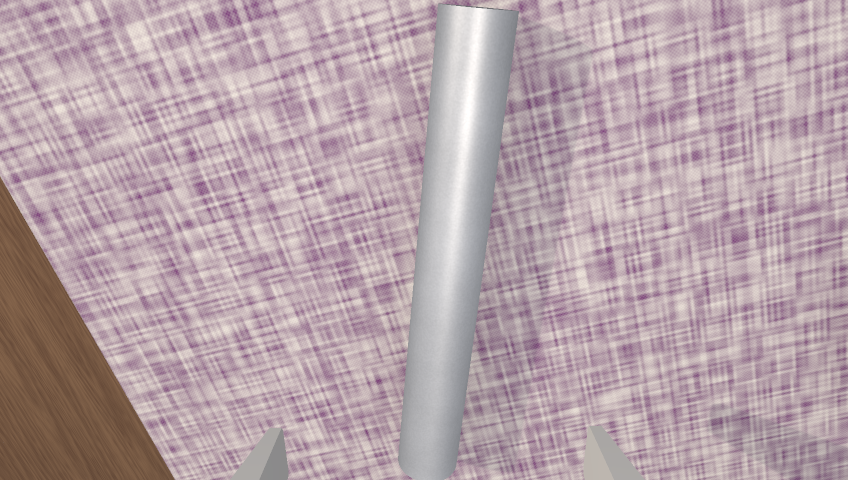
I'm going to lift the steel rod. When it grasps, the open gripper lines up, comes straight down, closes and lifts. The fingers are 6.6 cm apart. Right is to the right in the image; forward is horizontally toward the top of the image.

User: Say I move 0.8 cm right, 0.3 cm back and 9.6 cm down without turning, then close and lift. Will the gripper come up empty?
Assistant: No.

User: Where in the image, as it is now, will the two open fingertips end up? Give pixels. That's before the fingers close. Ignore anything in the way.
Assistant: [365, 271] and [542, 269]
